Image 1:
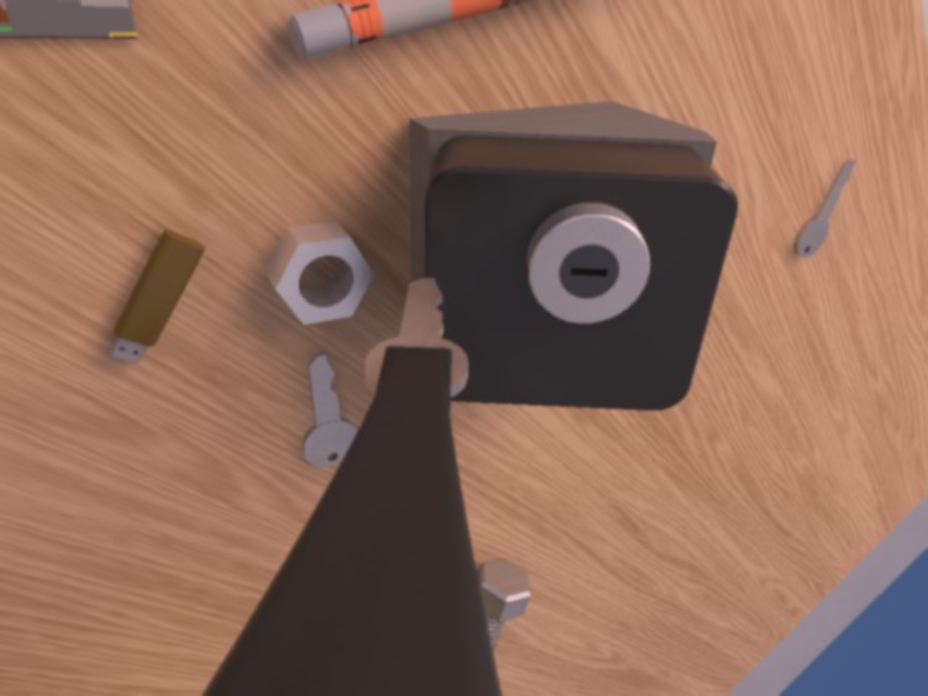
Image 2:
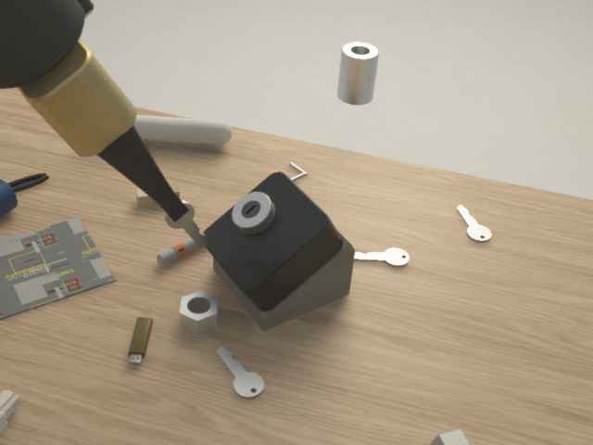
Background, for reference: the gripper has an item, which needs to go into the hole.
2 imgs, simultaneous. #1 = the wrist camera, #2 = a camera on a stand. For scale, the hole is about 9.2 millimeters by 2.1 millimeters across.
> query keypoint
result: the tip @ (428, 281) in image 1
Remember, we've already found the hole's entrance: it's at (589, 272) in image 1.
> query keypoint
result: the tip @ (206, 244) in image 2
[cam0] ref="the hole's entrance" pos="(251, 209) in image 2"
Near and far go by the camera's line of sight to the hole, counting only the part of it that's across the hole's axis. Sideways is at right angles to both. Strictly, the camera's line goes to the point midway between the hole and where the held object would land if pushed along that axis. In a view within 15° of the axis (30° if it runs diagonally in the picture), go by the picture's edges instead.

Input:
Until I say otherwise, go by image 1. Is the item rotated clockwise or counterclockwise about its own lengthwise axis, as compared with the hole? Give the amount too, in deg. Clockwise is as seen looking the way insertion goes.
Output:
0 deg
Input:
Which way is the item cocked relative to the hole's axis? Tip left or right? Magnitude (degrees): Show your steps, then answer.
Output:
Tip at (428, 281)
20 mm back along its center line: (423, 322)
If it were straight, that would be at (422, 322)
The difference has a component of 1.1 px right
At about 4.55 px/mm, that's 1.1 / 4.55 = 0.2 mm
Its back end leans asin(0.2 / 20) = 1° that way, so its tip points left
Final answer: Left, 1 deg
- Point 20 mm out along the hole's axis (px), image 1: (601, 311)
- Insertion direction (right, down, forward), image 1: [0.03, -0.53, 0.85]
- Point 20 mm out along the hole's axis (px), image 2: (238, 193)
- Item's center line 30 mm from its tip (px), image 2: (185, 221)
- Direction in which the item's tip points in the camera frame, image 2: [0.36, 0.53, 0.77]
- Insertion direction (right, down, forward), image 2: [0.36, 0.52, 0.78]
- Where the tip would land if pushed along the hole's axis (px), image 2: (209, 247)
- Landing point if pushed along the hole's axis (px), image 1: (430, 272)
